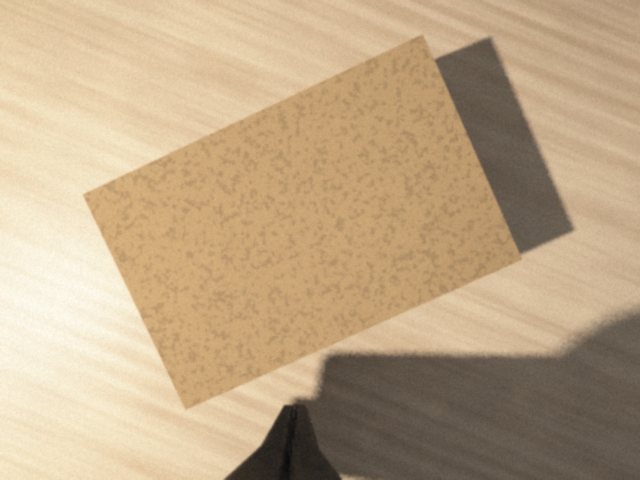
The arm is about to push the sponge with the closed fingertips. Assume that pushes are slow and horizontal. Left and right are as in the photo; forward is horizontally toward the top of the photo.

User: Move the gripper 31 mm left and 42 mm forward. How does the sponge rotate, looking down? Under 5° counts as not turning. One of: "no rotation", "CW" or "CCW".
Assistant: CW

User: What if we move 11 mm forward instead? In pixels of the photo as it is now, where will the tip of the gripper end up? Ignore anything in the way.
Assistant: [295, 392]

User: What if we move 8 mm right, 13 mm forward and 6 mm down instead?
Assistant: [319, 379]
